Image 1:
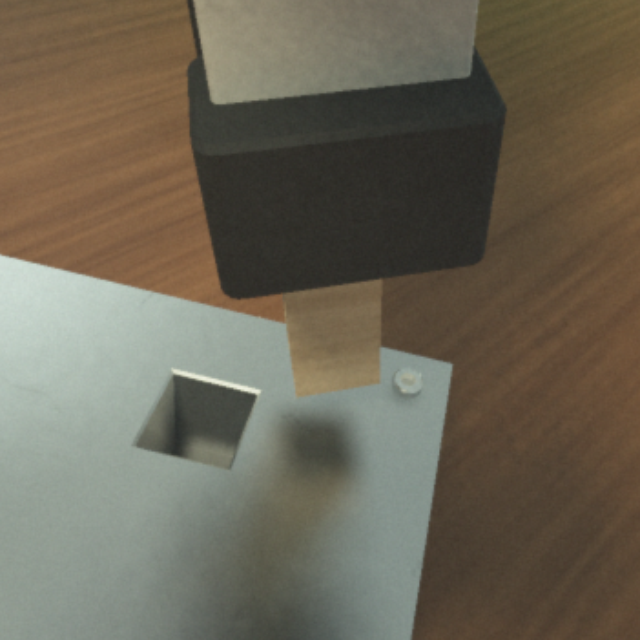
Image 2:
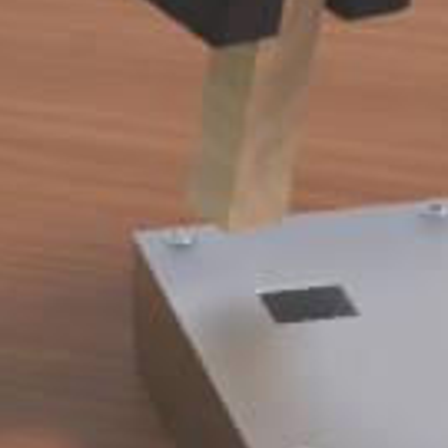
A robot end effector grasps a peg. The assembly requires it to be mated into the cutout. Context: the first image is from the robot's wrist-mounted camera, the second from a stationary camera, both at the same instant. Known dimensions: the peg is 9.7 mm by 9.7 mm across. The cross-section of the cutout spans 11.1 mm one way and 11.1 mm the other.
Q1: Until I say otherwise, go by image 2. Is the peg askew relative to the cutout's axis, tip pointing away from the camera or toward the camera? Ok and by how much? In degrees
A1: away, 4.2 degrees
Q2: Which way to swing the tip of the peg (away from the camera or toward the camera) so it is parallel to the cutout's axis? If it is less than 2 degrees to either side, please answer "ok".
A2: toward
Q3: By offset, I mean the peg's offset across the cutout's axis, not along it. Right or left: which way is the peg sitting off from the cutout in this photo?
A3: left
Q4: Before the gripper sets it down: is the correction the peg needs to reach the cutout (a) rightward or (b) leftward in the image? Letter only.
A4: a
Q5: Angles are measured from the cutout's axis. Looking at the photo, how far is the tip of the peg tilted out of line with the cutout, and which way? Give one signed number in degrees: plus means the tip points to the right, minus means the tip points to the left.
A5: -8.7°
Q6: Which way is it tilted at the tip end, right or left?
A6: left
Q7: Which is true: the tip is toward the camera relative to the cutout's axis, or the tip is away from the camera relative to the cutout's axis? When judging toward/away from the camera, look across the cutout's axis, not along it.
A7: away
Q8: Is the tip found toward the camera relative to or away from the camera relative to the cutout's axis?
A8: away
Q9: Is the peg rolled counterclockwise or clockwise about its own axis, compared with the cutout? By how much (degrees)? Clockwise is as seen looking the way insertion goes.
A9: counterclockwise, 22.7 degrees
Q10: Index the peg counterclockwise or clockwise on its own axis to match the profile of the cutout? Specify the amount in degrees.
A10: clockwise, 22.7 degrees
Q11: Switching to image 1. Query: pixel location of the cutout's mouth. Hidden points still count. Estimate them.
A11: (199, 417)
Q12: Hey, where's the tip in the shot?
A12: (332, 358)
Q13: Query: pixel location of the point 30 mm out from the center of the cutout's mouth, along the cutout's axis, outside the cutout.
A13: (197, 225)
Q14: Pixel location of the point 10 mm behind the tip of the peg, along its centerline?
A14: (329, 305)
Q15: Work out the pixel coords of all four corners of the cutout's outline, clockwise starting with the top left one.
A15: (173, 371), (258, 392), (228, 467), (135, 444)
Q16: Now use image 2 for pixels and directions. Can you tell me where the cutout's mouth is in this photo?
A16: (308, 302)
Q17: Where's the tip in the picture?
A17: (234, 213)
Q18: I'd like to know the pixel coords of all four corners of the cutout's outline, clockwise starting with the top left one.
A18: (258, 290), (339, 281), (359, 314), (277, 323)
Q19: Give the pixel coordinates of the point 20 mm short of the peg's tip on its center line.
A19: (256, 82)
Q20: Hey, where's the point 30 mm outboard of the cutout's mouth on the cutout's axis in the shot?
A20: (309, 94)
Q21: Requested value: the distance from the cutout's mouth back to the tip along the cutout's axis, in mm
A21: 7.9 mm
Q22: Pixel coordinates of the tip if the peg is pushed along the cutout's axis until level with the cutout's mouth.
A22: (234, 267)
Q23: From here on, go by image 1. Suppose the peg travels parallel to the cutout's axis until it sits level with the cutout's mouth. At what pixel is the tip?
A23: (325, 400)
